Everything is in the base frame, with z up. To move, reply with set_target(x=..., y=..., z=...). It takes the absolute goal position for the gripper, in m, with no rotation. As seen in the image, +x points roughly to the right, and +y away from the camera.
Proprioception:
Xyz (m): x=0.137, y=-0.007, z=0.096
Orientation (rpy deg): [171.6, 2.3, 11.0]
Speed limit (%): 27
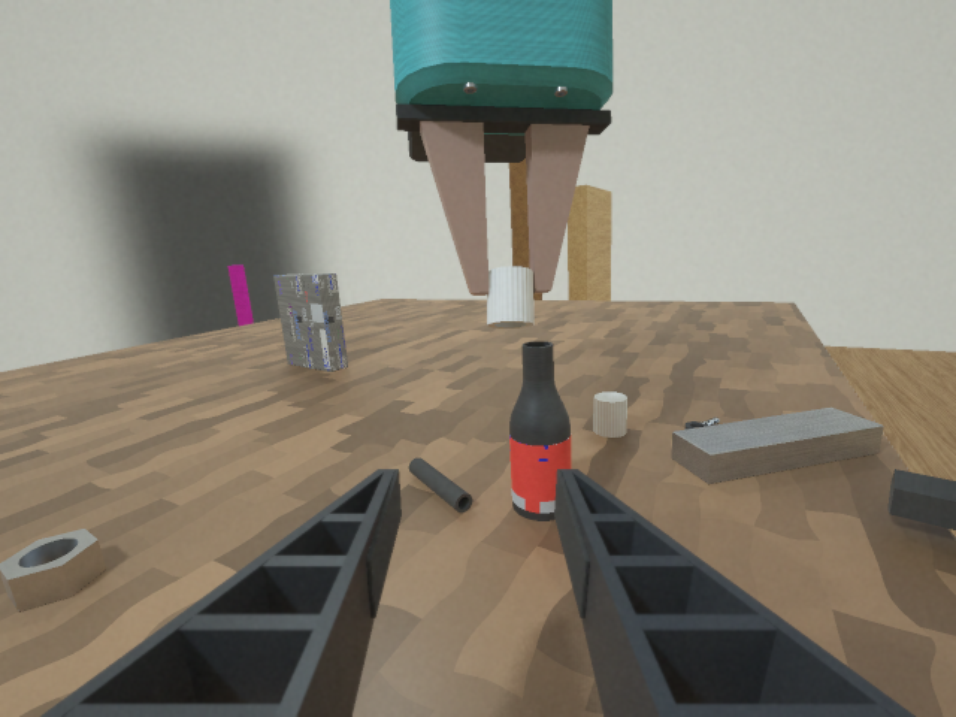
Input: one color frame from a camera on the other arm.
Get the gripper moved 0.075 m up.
set_target(x=0.137, y=-0.007, z=0.171)
